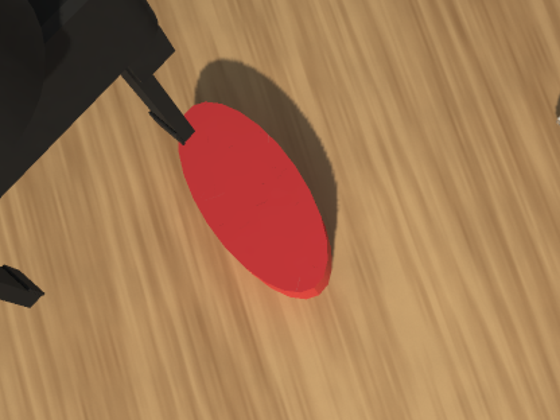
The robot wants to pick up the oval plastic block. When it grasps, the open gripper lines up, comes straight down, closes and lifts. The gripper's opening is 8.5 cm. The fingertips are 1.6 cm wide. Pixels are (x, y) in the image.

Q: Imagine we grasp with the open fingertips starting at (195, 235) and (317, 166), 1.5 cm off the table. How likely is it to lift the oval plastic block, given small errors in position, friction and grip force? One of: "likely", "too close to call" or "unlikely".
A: likely
